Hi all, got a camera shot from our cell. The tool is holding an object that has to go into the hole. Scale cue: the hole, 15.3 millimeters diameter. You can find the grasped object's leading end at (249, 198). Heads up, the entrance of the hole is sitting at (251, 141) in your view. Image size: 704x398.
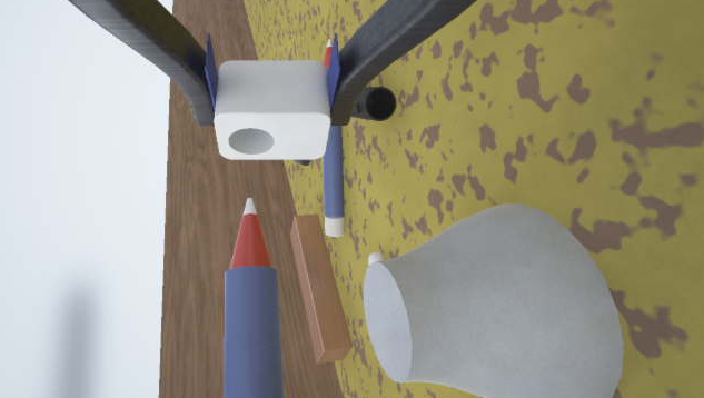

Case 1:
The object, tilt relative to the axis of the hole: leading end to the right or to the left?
Left
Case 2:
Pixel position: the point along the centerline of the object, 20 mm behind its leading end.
(251, 265)
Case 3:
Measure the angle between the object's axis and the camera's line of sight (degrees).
69°
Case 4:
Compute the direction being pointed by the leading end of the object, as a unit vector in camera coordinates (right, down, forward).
[-0.05, -0.87, 0.49]
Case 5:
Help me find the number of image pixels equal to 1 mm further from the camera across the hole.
1.7
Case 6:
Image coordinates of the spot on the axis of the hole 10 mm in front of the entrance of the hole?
(250, 167)
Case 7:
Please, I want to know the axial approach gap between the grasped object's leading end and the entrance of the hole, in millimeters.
21 mm
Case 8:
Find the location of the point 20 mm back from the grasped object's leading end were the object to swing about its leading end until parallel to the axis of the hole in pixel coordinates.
(247, 263)
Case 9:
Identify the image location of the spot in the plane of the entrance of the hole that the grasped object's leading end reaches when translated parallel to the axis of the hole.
(251, 141)
